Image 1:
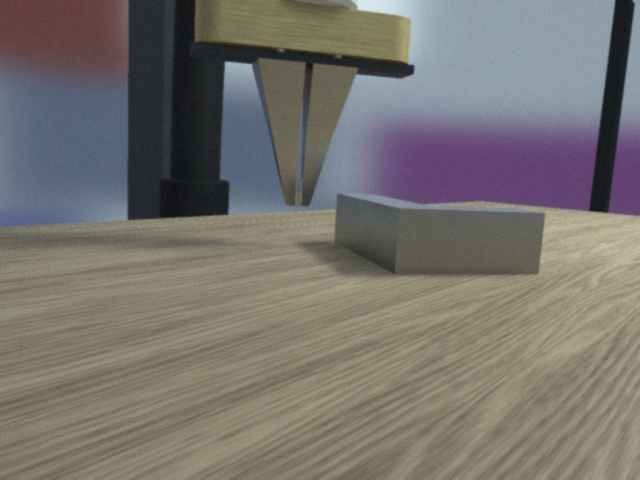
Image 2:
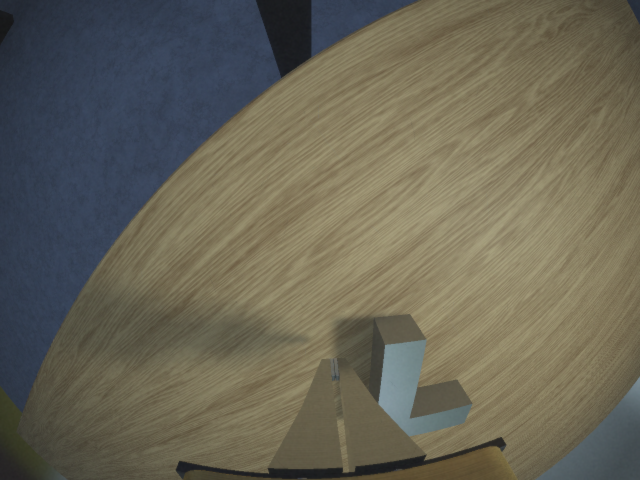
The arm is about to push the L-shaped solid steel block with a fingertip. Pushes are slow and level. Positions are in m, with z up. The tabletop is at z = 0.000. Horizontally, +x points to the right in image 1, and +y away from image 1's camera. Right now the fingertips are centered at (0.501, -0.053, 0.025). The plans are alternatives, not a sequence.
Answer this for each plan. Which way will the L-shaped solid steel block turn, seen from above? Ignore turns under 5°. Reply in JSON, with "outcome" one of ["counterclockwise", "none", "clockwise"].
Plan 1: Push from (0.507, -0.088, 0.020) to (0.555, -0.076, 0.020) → {"outcome": "clockwise"}
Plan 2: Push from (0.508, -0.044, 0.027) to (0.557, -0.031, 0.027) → {"outcome": "clockwise"}
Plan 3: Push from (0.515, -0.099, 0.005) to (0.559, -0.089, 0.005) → {"outcome": "none"}
